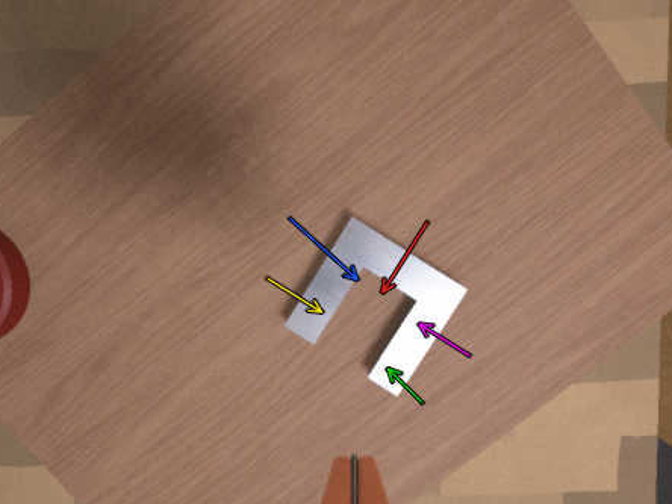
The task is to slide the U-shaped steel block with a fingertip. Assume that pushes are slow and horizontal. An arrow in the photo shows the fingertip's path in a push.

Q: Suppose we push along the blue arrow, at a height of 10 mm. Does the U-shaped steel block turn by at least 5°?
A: No.
